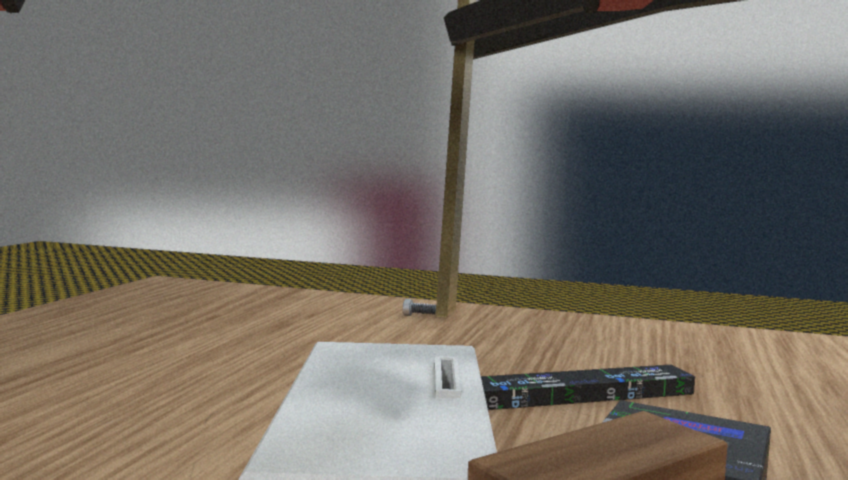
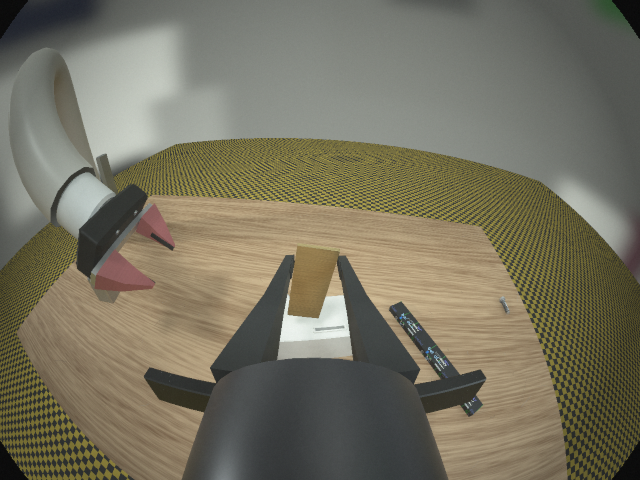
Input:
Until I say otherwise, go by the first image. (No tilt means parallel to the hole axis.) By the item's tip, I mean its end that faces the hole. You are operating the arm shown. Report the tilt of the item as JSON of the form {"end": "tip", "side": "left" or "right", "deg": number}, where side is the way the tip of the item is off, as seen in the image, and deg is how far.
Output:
{"end": "tip", "side": "left", "deg": 2}
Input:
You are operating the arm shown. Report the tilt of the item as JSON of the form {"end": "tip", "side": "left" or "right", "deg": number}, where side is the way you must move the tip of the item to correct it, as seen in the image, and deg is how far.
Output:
{"end": "tip", "side": "right", "deg": 2}
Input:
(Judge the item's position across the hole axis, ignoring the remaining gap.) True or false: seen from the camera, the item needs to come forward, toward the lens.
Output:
False
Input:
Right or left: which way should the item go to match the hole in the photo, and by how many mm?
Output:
Right, 1 mm
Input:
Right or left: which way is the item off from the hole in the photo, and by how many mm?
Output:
Left, 1 mm
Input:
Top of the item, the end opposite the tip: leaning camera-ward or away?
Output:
Away
